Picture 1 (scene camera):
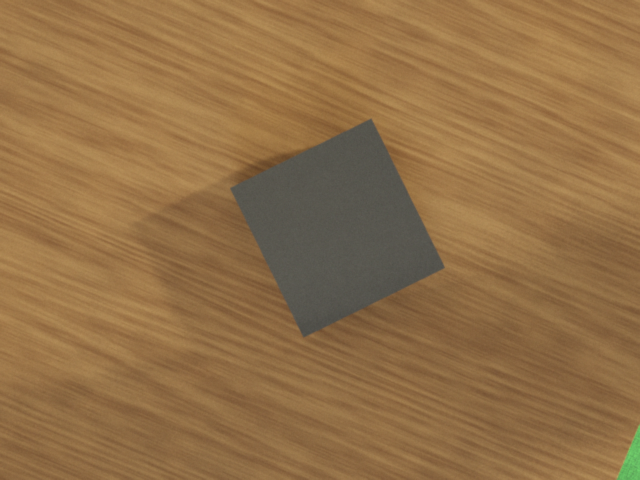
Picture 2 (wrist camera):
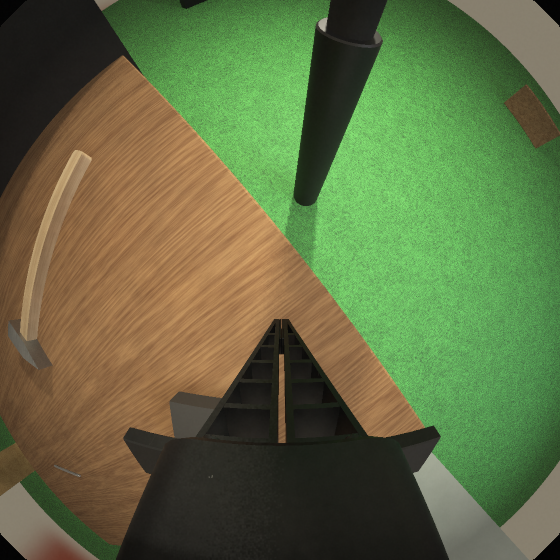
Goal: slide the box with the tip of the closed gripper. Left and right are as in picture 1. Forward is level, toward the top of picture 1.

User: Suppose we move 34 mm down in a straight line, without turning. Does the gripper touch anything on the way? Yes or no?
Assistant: Yes
